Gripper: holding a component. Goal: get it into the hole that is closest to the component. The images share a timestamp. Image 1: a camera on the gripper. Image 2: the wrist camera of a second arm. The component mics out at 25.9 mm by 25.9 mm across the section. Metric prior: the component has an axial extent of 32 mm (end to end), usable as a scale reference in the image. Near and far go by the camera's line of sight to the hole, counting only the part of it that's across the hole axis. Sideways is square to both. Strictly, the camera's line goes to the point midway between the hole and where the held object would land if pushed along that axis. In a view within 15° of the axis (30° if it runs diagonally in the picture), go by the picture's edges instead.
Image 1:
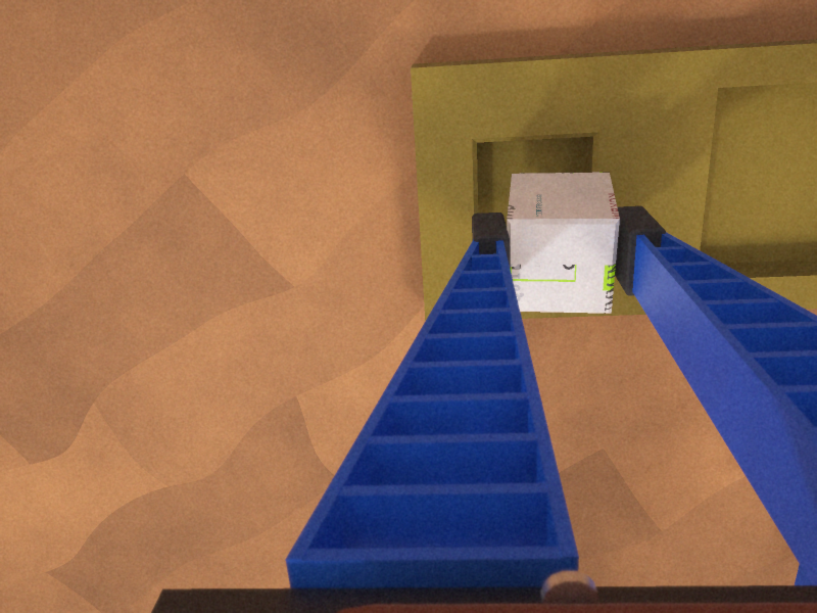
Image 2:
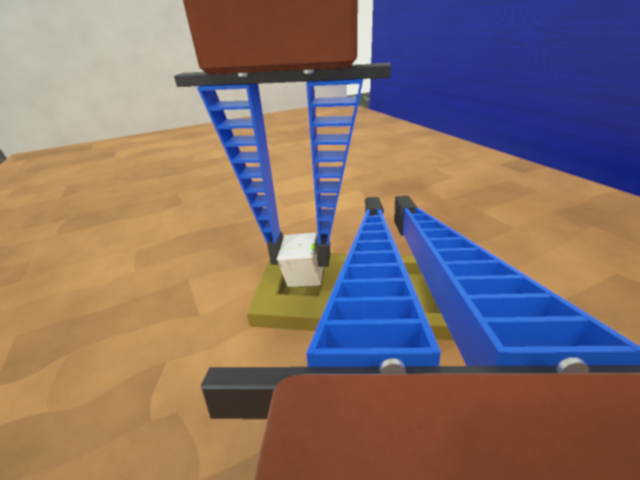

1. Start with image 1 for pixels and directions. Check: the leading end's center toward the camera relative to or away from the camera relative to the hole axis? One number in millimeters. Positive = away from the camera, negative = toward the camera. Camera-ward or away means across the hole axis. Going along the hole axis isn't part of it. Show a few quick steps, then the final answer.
Image 1: leading end at (558, 215), hole at (534, 197)
Image 2: leading end at (306, 274), hole at (301, 279)
Let g be the gap along the axis, d the offset away from image 1's camera, and s the offset to the right in image 1
s ≈ 3.7 mm
In image 1 it looks 7.4 mm out along the axis: 0.28 g + 0.96 d - 0.03 s = 7.4
In image 2 it looks 4.1 mm out along the axis: 0.75 g - 0.65 d + 0.12 s = 4.1
Solving: g = 9.3 mm, d = 5.1 mm
Answer: +5.1
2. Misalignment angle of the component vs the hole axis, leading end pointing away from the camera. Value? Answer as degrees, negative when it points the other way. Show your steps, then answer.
Leading end at (558, 215)
30 mm back along its center line: (560, 265)
If it were straight, that would be at (576, 250)
The difference has a component of 8.0 px away from the camera
At about 3.8 px/mm, that's 8.0 / 3.8 = 2.1 mm
Its back end leans asin(2.1 / 30) = 4° that way, so its leading end points toward the camera
Answer: -4
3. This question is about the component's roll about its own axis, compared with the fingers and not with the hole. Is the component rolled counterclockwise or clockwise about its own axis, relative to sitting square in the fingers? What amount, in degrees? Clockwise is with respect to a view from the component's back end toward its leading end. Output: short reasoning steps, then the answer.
Across its leading end, its midline runs from (515, 215) to (602, 215)
Square in the fingers, that would run from (515, 215) to (602, 215)
So it's rolled about 0°
Answer: 0°
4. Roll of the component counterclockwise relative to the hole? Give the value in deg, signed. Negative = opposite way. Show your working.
Across its leading end, its midline runs from (515, 215) to (602, 215)
Matched to the hole, that would run from (515, 215) to (602, 215)
So it's rolled about 0°
Answer: 0
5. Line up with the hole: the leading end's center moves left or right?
left
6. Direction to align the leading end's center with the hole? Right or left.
left
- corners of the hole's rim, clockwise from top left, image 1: (476, 143), (594, 137), (589, 248), (479, 252)
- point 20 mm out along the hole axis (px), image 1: (543, 216)
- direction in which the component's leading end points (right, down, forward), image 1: [0.16, -0.52, 0.84]
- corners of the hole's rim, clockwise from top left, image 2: (286, 266), (323, 267), (318, 295), (277, 293)
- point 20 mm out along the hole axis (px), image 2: (299, 260)
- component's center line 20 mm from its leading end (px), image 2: (300, 256)
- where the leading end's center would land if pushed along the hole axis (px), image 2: (307, 282)
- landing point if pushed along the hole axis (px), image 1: (553, 206)
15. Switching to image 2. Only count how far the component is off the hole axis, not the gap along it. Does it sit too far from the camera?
No.
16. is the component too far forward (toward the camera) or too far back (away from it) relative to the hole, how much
too far forward, 4.3 mm
